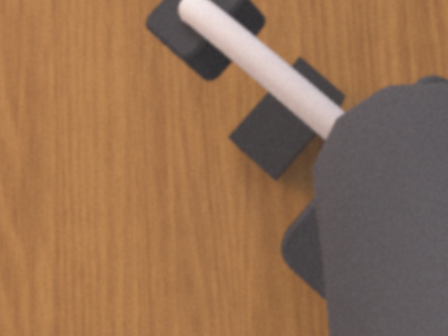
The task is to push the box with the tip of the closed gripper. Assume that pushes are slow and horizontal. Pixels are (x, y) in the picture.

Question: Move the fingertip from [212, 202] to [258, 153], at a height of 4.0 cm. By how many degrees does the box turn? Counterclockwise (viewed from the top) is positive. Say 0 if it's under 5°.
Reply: 0
